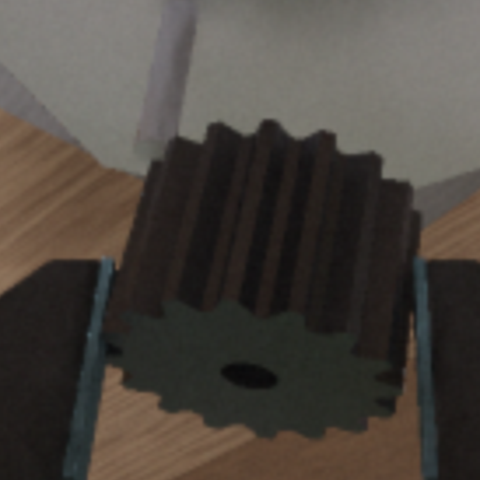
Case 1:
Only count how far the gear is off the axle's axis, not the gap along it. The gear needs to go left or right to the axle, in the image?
Left

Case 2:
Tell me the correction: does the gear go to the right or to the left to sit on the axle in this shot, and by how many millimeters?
To the left, 16.9 millimeters

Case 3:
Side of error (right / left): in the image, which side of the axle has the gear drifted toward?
Right

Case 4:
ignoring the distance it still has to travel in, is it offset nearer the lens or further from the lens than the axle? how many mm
further from the lens, 1.9 mm

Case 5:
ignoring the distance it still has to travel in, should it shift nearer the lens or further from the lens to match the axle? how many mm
nearer the lens, 1.9 mm

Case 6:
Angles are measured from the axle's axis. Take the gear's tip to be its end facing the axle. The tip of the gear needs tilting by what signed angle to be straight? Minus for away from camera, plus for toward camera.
-7°

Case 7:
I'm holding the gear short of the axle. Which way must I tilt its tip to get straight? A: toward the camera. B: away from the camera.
B

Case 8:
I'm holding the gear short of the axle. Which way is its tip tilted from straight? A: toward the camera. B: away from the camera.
A

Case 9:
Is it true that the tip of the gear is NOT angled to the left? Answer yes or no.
yes
